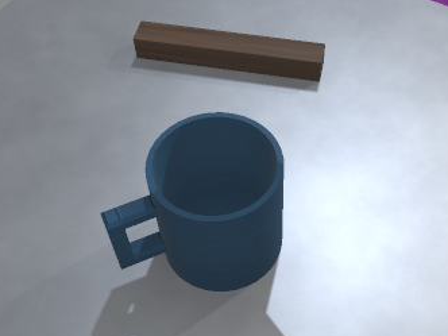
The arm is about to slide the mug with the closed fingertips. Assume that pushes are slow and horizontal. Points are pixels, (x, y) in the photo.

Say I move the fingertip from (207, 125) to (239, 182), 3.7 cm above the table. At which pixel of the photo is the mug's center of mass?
(210, 213)

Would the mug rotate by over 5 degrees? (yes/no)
yes
